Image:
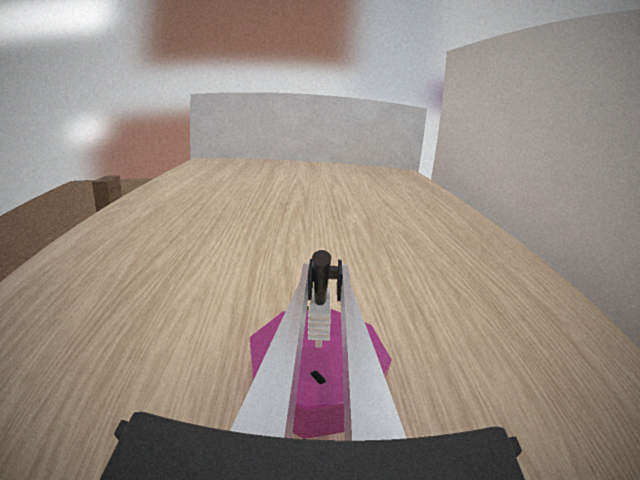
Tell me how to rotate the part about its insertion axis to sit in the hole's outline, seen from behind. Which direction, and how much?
Counterclockwise, 38 degrees

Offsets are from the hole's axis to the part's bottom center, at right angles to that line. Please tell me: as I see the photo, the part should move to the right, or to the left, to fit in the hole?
To the right

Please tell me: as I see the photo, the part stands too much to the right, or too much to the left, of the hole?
Too much to the left

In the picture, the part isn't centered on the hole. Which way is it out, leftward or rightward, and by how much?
Leftward, 1.7 mm

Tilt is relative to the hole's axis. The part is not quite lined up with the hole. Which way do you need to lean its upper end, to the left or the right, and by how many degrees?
To the right, 3°

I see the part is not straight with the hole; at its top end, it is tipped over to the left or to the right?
It is tipped to the left.

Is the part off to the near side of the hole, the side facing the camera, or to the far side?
far
